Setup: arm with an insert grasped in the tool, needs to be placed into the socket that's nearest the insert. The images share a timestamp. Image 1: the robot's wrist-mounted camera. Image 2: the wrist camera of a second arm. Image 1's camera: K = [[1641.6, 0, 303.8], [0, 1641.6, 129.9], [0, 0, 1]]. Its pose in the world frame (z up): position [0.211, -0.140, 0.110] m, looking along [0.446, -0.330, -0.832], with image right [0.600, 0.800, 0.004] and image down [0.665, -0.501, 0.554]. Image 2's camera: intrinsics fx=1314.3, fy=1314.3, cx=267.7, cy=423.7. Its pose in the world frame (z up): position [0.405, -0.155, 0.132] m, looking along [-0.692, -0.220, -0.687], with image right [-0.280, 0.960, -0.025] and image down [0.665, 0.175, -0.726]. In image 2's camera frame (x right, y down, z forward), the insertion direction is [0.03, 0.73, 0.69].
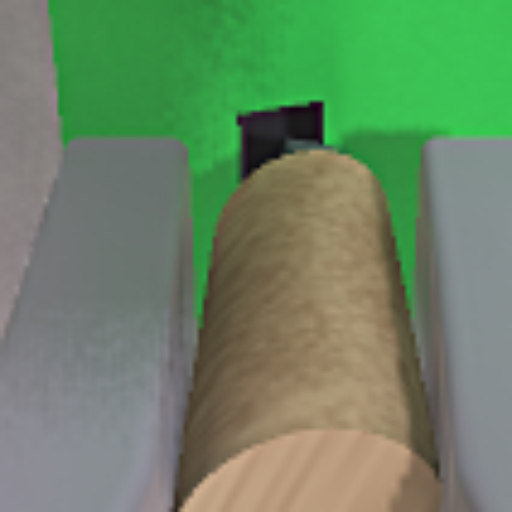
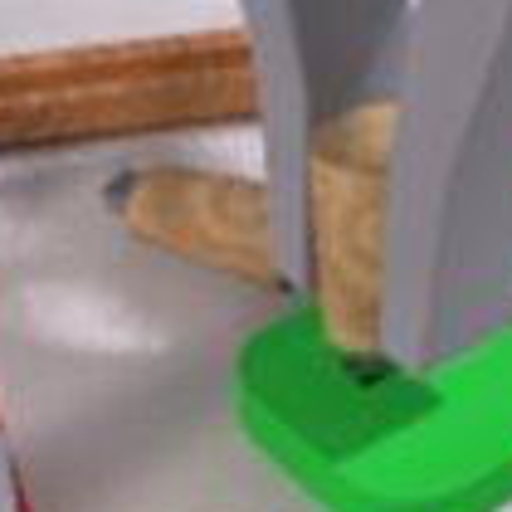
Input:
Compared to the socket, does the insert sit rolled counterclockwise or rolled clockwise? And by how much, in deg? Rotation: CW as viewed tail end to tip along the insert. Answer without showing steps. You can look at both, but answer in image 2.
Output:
23° clockwise

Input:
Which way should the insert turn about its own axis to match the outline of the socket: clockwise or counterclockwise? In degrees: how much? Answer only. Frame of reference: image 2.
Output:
23° counterclockwise

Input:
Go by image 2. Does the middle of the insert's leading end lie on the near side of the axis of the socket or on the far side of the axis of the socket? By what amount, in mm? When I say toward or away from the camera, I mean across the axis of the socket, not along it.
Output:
2 mm to the near side

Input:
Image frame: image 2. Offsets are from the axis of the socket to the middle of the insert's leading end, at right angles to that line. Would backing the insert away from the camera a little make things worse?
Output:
No
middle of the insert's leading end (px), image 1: (299, 177)
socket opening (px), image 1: (281, 156)
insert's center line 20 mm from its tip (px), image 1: (302, 358)
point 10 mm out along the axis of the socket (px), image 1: (280, 238)
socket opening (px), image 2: (376, 362)
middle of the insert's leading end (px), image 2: (377, 363)
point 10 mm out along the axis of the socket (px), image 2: (378, 307)
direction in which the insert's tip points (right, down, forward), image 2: [0.02, 0.72, 0.69]
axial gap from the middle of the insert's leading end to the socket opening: 1 mm
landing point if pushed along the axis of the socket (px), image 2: (377, 370)
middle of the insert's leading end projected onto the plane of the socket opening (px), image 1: (299, 167)
